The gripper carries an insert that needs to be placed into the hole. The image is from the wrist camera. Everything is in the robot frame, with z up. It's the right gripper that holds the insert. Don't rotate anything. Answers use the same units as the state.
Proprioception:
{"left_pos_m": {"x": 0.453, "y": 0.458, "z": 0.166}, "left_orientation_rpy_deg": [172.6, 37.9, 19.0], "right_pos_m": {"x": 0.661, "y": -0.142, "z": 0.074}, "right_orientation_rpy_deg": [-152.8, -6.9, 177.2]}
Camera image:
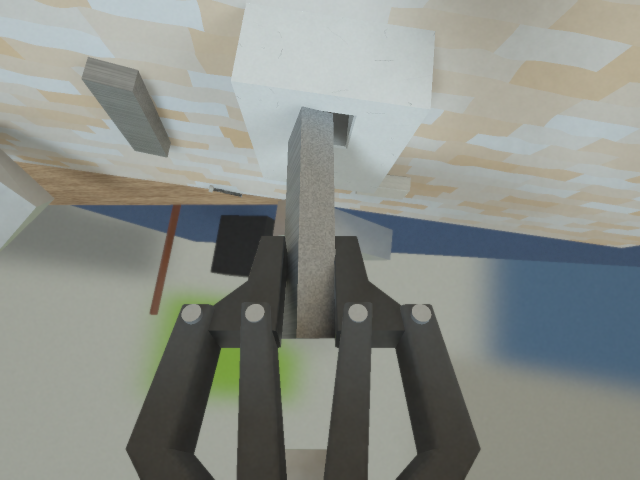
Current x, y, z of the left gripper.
{"x": 0.453, "y": 0.458, "z": 0.166}

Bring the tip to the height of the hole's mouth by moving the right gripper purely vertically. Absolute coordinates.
{"x": 0.661, "y": -0.142, "z": 0.072}
